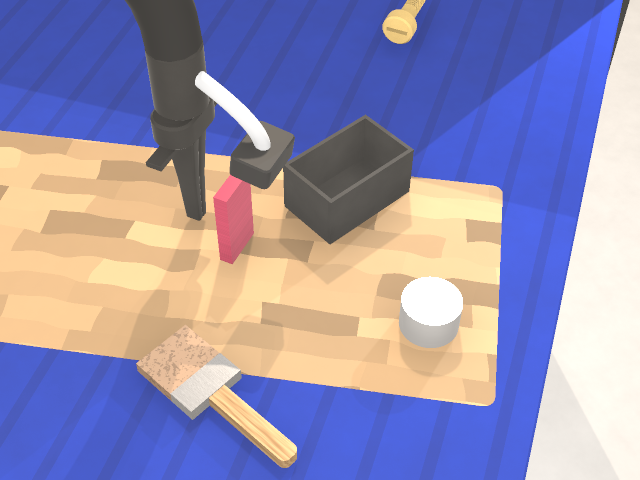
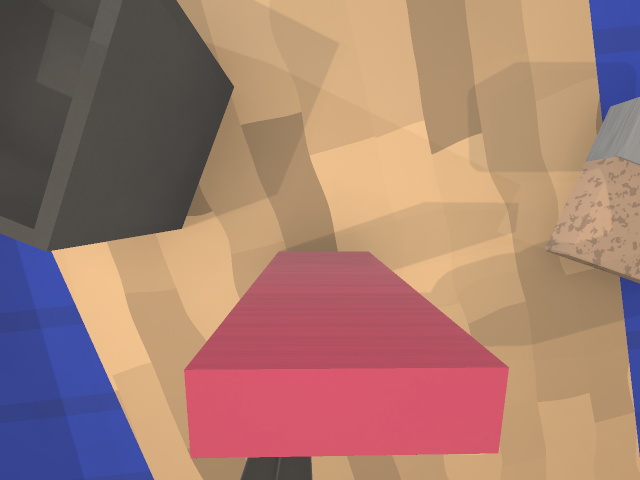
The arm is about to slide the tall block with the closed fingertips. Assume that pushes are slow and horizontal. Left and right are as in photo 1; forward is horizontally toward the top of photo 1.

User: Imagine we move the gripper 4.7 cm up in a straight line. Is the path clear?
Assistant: Yes.
